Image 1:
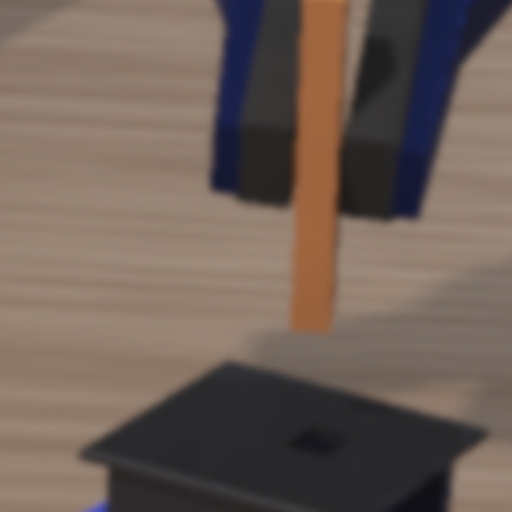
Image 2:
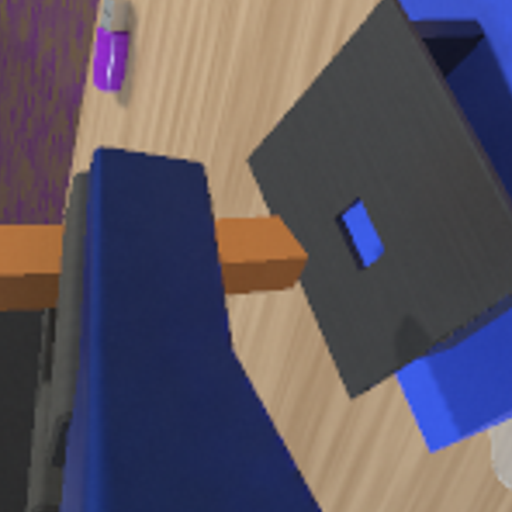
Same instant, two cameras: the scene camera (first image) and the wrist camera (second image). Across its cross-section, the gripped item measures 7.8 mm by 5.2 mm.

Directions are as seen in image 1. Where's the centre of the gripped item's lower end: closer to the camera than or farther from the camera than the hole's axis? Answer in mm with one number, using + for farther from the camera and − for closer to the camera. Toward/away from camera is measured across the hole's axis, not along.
3
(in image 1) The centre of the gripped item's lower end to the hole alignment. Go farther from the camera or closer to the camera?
closer
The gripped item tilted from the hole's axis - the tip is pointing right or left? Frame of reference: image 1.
right
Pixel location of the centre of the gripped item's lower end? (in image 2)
x=285, y=252
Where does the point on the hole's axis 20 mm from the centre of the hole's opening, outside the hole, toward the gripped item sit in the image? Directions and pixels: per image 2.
x=239, y=257
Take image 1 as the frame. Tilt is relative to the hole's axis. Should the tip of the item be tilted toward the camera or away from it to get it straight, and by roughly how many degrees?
Toward the camera, 4.7°
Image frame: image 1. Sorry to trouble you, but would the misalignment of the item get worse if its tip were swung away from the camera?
Yes
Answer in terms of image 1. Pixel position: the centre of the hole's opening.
x=319, y=440
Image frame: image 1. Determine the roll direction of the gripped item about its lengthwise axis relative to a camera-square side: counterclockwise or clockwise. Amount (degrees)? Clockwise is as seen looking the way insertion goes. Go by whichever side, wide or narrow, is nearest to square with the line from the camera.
Can't tell exactly from this view: probably between 27.0° clockwise and 7.0° counterclockwise. A closer look or another angle would help.
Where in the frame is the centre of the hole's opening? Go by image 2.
x=359, y=234
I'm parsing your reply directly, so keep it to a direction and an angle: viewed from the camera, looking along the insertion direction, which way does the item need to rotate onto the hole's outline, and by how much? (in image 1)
clockwise 21.8°
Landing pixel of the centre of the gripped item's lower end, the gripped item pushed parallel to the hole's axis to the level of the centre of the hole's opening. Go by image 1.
x=302, y=430
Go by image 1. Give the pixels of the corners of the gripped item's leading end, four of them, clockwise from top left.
x=296, y=305, x=335, y=308, x=329, y=333, x=289, y=330
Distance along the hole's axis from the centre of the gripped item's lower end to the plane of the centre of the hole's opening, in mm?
16 mm
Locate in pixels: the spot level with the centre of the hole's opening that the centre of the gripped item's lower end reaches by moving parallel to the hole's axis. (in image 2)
x=378, y=233
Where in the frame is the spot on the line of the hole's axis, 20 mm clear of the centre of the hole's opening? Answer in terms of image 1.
x=332, y=298
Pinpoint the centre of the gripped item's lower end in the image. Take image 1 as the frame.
x=312, y=319
